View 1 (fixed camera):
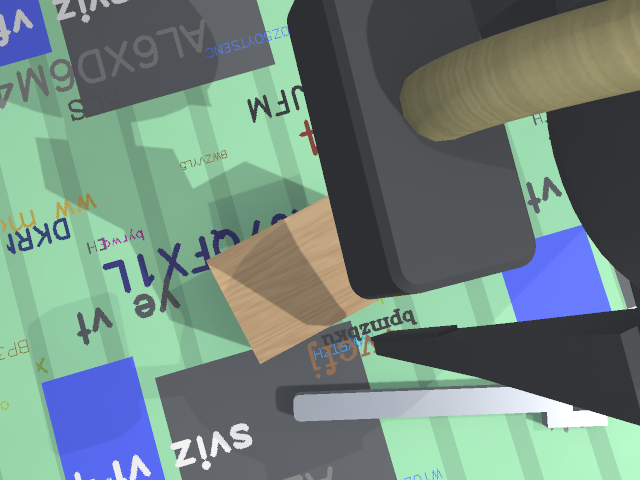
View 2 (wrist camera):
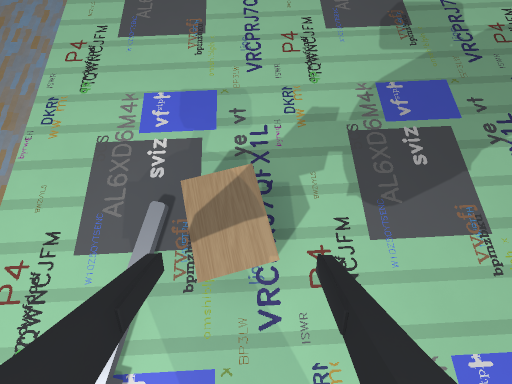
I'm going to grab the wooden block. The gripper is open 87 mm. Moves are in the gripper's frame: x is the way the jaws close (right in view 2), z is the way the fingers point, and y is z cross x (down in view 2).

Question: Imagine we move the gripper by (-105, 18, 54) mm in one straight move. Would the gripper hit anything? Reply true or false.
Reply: true

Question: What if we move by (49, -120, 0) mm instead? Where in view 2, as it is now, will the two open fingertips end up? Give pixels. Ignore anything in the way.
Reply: (247, 3) and (468, 2)

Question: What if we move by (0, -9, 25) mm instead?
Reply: (177, 226) and (307, 227)

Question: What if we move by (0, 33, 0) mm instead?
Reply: (170, 307) and (311, 308)

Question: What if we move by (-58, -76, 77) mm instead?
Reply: (121, 122) and (227, 123)

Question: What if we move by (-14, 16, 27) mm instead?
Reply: (163, 257) and (285, 258)

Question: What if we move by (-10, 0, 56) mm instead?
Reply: (180, 219) and (286, 220)

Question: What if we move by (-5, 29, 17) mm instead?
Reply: (171, 282) and (298, 283)
